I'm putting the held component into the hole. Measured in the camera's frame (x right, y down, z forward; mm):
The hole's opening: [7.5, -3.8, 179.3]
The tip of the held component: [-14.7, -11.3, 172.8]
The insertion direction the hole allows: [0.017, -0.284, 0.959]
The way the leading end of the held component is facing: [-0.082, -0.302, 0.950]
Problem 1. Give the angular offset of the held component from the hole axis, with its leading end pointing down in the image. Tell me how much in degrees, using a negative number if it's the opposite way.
-1

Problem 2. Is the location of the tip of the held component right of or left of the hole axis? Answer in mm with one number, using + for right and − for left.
-22.2

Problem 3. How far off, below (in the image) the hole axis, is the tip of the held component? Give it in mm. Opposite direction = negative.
-9.1

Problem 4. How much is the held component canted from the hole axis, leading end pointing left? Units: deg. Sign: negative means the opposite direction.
6
